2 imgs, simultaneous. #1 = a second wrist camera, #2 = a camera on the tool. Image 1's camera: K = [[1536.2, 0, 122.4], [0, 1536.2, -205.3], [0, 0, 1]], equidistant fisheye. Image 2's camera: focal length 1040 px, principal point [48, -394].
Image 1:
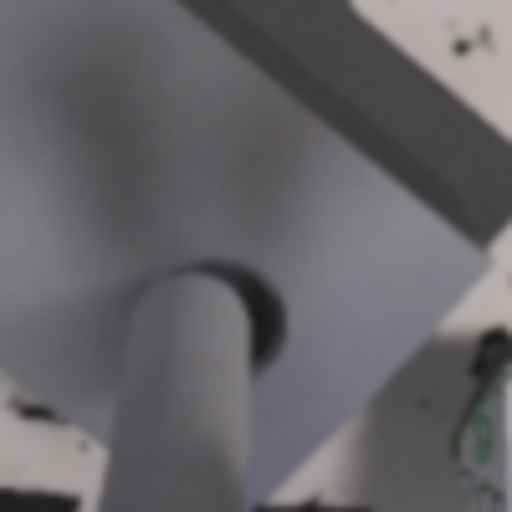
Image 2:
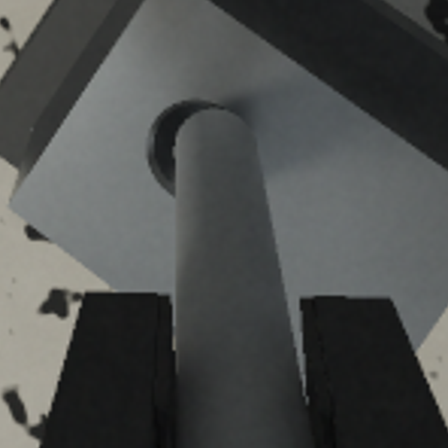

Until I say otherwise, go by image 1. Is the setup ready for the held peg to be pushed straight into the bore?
No. Tilt the held peg's back end 2° closer to the camera, pivoting on its leading end. Shift the held peg 3.3 mm right. Then slide it straight in.
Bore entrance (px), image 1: [216, 324]
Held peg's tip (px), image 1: [190, 326]
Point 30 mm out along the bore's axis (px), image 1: [215, 422]
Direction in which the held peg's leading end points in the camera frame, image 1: [0.08, -0.06, 0.99]
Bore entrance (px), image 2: [197, 152]
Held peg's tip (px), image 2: [216, 151]
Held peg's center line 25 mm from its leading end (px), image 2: [223, 222]
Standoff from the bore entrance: 0.5 mm
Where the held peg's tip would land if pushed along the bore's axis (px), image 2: [216, 150]
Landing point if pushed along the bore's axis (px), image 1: [190, 325]
